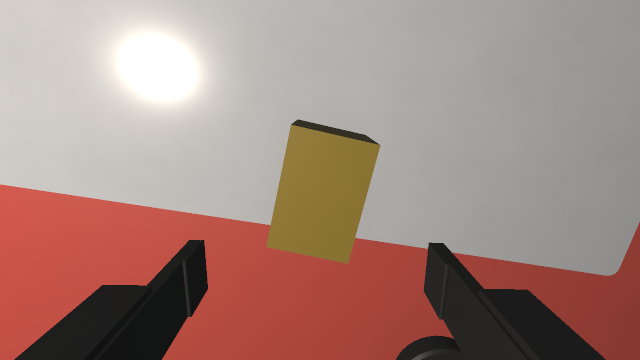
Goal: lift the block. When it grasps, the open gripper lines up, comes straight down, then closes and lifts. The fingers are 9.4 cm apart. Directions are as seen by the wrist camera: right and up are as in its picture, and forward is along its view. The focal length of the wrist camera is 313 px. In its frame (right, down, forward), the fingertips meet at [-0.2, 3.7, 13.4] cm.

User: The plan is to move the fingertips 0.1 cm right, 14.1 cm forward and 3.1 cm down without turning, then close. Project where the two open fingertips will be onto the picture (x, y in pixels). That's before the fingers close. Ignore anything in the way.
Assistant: [265, 256] and [372, 257]

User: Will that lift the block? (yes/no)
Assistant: no

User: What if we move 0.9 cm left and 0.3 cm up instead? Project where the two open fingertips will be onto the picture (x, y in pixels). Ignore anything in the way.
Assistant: [186, 257] and [405, 259]

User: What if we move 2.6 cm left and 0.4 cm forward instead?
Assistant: [150, 262] and [363, 264]

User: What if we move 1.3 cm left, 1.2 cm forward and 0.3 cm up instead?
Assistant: [187, 251] and [389, 253]

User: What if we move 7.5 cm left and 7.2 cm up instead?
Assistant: [30, 96] and [250, 99]

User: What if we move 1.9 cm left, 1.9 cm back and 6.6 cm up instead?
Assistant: [136, 98] and [393, 102]
